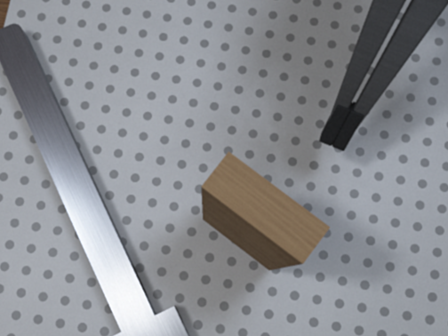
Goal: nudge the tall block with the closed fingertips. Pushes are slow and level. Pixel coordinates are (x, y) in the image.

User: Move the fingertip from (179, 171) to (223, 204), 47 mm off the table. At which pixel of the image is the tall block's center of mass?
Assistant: (252, 222)

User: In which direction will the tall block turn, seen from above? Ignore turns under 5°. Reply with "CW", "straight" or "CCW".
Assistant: straight
